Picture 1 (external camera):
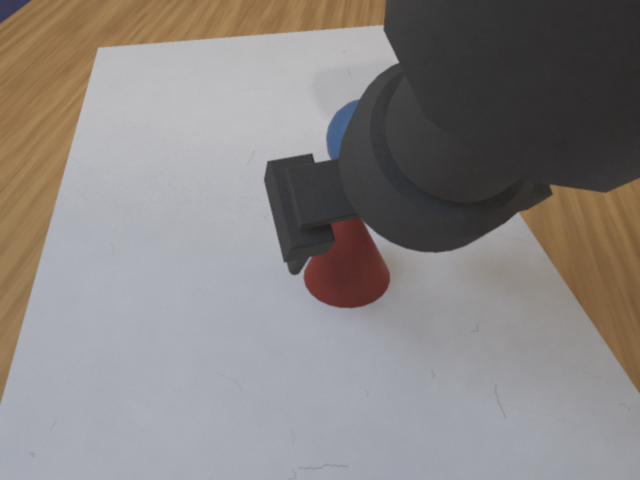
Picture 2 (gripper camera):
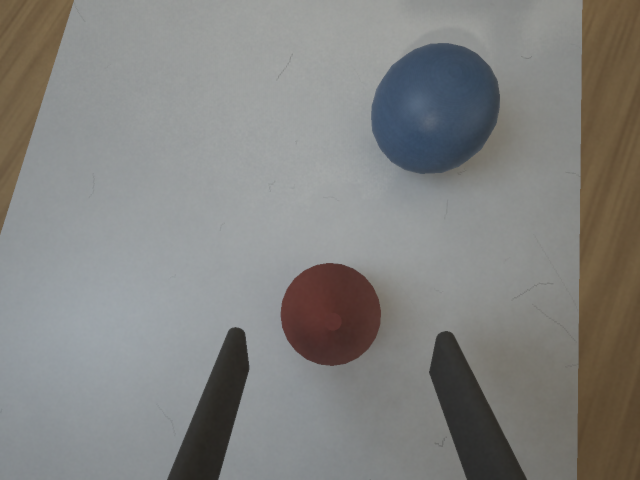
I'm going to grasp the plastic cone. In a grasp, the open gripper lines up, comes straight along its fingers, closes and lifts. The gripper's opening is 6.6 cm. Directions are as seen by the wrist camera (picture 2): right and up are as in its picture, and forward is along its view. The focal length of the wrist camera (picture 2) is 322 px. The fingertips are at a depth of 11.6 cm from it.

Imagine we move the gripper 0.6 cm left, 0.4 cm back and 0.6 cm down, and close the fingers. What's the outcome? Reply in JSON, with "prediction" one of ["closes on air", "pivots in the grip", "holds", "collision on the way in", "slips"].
{"prediction": "closes on air"}

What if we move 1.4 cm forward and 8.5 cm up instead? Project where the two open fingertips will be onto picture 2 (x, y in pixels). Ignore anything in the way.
[255, 128] and [419, 129]

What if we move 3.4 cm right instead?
[340, 349] and [525, 353]

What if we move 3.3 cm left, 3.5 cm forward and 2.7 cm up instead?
[194, 266] and [335, 268]
